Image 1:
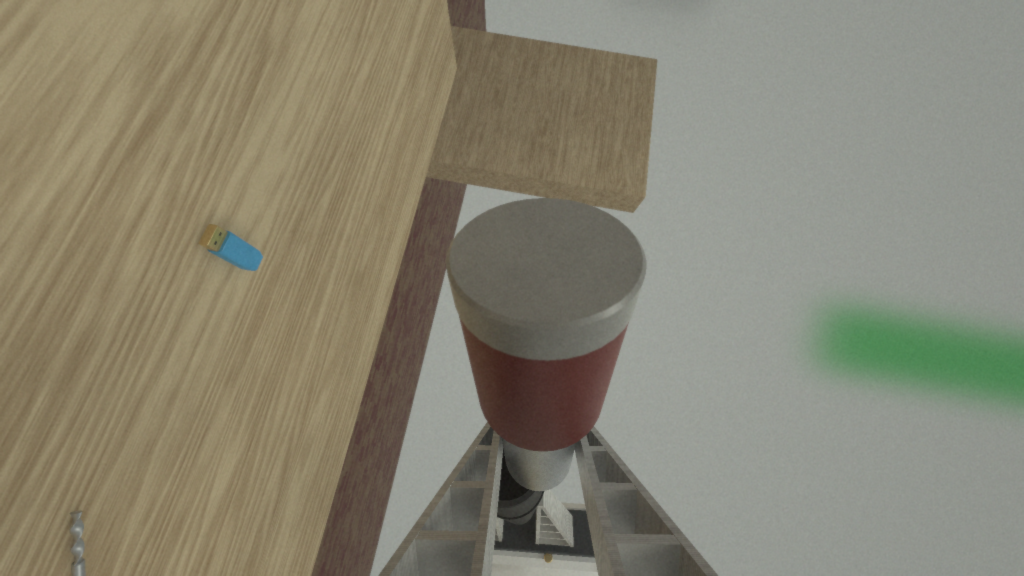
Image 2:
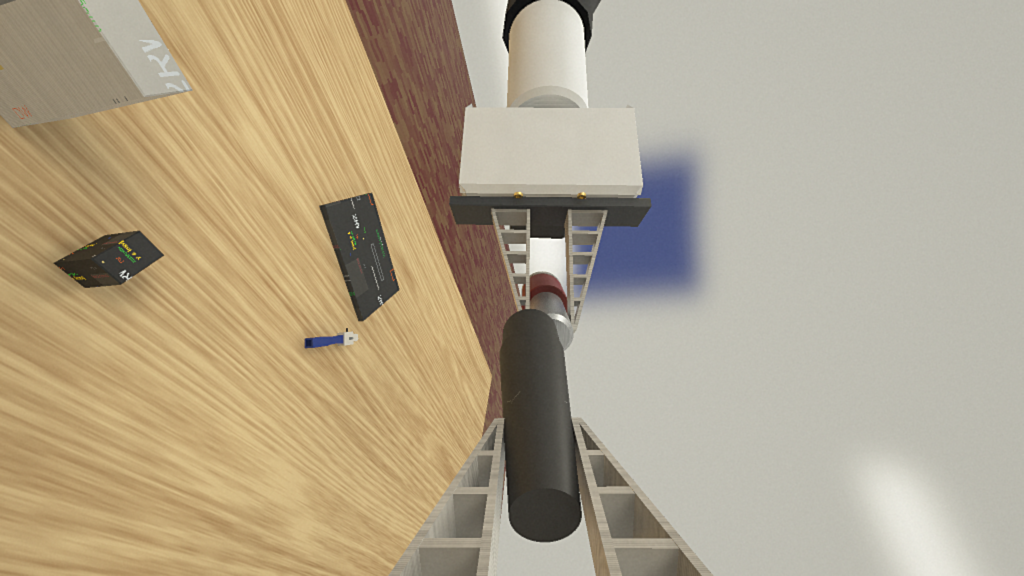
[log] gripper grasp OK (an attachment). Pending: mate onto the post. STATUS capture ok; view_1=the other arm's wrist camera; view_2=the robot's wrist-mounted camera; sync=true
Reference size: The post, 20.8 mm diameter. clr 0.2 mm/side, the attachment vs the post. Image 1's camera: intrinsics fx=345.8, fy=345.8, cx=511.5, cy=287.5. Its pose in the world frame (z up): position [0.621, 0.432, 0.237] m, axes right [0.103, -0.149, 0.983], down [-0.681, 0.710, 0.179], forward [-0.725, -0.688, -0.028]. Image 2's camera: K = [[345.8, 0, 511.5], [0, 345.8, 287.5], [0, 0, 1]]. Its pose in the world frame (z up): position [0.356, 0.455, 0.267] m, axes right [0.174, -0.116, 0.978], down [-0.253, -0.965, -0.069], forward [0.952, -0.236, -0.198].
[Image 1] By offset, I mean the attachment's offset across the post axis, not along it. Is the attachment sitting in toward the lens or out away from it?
in

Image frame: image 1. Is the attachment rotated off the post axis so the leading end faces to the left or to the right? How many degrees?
left, 1°

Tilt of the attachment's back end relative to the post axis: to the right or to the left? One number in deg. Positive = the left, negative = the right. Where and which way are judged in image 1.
-1

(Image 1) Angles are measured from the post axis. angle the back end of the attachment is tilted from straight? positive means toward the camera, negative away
-4°
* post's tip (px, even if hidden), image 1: (538, 456)
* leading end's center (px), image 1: (505, 462)
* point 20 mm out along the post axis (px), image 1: (537, 475)
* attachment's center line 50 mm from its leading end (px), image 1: (514, 491)
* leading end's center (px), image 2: (529, 333)
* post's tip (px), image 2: (551, 336)
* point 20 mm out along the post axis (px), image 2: (555, 354)
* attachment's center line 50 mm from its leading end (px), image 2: (535, 402)
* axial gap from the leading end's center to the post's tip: 1.1 mm
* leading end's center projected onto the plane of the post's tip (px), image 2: (529, 332)
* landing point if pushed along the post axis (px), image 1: (505, 460)

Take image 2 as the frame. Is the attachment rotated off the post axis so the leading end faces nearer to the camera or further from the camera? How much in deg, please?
nearer, 5°

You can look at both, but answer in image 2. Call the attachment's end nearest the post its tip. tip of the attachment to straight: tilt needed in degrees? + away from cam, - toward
+5°
